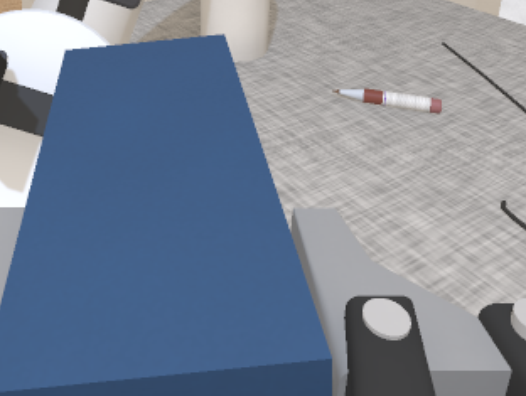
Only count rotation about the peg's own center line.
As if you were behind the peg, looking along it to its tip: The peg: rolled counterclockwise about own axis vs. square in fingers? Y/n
yes
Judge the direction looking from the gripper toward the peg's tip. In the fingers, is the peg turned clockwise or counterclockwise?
counterclockwise
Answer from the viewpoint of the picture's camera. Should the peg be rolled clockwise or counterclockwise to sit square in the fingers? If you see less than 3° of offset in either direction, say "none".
clockwise
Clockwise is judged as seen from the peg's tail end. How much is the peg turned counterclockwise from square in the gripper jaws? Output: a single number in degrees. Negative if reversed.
+5.2
